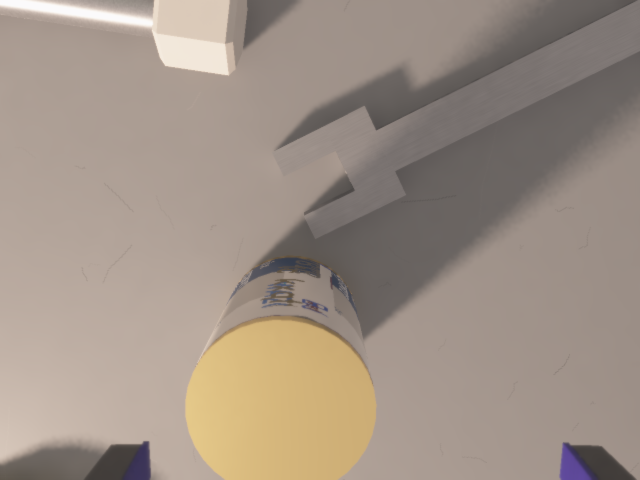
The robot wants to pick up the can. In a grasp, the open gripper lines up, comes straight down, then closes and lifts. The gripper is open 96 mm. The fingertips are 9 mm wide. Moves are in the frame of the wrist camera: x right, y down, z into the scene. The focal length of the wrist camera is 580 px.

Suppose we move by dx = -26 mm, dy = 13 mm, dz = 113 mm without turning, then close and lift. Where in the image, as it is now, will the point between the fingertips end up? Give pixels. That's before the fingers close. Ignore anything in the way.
[278, 389]

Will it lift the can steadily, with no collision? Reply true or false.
true
